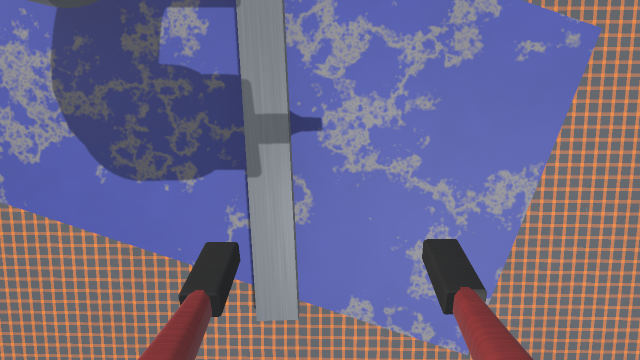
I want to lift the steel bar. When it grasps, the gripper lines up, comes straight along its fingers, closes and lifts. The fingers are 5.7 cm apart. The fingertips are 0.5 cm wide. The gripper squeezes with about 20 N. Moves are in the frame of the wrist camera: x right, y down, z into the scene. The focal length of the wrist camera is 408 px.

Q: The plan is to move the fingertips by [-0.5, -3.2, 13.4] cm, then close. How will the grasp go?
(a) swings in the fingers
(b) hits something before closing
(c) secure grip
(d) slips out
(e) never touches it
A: b

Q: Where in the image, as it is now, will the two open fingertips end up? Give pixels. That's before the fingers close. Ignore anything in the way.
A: [272, 165] and [361, 163]

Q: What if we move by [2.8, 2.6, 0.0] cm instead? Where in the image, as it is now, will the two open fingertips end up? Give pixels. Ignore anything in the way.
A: [330, 333] and [513, 331]

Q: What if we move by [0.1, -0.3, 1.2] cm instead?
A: [249, 236] and [416, 233]
